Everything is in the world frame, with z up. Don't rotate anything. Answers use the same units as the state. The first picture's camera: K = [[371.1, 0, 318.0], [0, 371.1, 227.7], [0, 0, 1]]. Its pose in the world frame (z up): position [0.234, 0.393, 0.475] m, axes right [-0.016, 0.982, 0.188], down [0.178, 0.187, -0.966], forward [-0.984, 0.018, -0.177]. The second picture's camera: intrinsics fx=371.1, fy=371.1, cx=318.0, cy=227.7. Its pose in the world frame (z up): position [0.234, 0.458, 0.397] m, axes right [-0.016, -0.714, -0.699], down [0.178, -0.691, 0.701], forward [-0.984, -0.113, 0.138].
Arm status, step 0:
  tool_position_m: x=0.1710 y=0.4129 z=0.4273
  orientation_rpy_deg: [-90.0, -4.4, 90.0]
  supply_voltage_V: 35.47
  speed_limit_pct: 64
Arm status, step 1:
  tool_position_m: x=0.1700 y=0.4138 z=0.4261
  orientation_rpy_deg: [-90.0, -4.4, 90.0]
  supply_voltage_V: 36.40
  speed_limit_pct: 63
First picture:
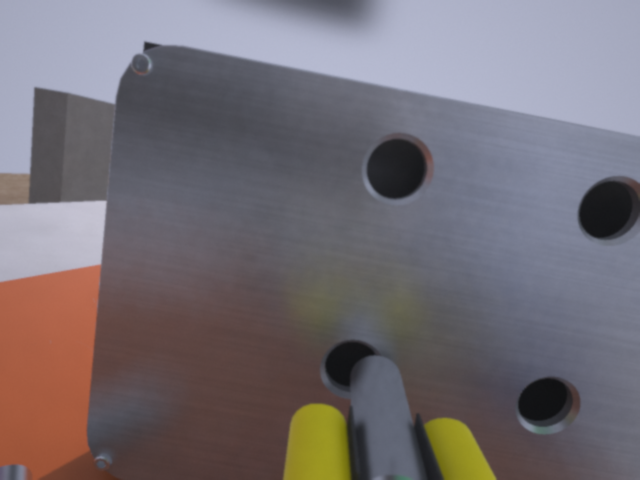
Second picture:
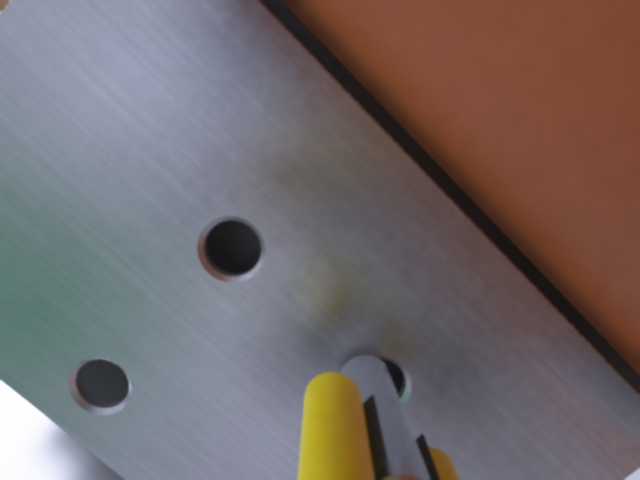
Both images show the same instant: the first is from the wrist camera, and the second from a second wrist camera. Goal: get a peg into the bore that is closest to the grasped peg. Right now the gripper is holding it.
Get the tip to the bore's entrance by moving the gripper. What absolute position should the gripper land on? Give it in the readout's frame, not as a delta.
x=0.1685 y=0.4083 z=0.4259
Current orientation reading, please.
[-90.0, -4.4, 90.0]
